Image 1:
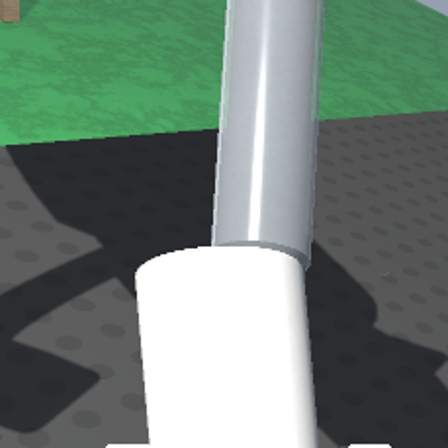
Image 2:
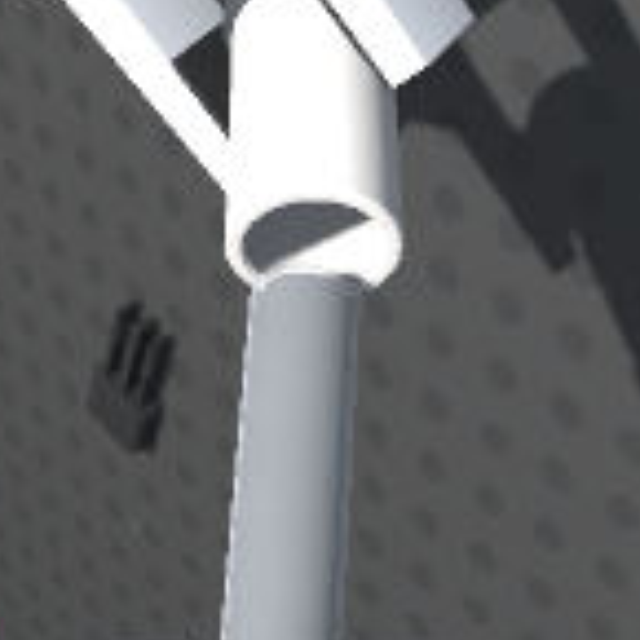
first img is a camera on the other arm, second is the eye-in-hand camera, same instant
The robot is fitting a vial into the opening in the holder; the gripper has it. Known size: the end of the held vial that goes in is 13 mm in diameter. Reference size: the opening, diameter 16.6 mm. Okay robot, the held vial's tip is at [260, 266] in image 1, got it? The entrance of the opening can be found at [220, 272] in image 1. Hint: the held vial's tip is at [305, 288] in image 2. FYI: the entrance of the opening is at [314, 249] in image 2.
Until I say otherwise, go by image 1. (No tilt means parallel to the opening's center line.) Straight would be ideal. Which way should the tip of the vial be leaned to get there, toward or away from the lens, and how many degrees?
Away from the lens, 2.2°
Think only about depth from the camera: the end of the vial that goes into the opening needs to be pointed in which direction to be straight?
Away from the camera
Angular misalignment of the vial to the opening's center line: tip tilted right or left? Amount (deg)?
8.2° left
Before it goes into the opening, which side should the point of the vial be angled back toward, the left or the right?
It should be angled back toward the right.
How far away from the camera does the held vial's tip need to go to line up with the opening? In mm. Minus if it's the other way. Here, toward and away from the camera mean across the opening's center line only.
-3
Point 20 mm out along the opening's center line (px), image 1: [207, 116]
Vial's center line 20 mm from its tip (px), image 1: [269, 120]
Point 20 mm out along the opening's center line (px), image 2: [315, 389]
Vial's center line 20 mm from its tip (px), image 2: [295, 439]
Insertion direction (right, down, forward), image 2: [0.02, -0.83, 0.56]
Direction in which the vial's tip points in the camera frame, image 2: [0.07, -0.90, 0.43]
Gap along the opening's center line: 1 mm
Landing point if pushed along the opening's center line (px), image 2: [305, 280]
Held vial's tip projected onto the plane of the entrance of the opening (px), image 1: [261, 276]
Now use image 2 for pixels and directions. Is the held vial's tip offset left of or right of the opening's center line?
Left
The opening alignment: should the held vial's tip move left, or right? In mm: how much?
1 mm right
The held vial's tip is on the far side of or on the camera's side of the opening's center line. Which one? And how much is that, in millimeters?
6 mm to the far side
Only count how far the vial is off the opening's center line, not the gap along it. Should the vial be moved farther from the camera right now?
No
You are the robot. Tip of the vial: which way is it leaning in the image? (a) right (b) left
a
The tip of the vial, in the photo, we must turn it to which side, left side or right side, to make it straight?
left
